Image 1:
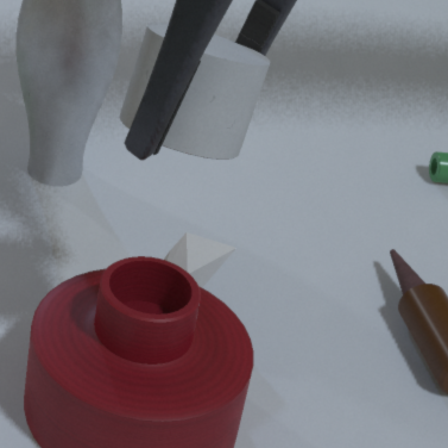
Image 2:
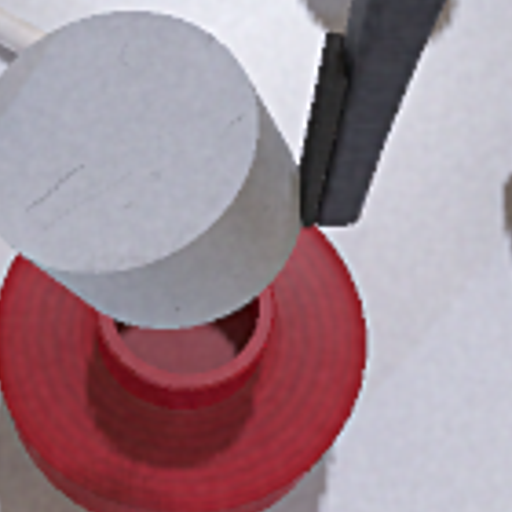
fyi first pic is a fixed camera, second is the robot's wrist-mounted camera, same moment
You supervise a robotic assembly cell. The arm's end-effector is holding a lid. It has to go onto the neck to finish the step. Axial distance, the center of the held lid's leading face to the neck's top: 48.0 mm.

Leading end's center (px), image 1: (178, 135)
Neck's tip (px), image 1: (150, 286)
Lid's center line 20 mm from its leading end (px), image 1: (202, 63)
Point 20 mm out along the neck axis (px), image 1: (160, 228)
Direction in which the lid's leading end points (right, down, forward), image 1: [-0.26, 0.93, 0.25]
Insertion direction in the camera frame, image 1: [-0.07, 0.87, 0.49]
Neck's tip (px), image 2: (185, 305)
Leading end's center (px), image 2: (174, 209)
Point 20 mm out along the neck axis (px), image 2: (192, 268)
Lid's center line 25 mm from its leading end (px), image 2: (110, 138)
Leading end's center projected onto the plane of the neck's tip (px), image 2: (162, 311)
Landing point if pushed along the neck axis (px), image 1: (154, 279)

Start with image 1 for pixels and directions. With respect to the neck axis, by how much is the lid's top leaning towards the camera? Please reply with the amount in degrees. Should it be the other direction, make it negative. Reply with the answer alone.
-16

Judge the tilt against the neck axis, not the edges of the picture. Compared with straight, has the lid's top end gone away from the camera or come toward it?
Away

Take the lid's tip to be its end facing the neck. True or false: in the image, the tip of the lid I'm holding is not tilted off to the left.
False

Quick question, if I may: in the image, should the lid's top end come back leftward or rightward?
It should come back 8° leftward.

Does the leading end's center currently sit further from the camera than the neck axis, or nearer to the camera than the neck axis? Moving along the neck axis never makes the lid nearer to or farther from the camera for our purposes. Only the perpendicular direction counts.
Further

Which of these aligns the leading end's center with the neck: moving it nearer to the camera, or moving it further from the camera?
Nearer

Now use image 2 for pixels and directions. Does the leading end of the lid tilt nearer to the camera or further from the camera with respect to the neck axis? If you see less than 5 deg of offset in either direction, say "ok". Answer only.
ok

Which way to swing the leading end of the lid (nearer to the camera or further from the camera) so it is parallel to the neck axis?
Nearer
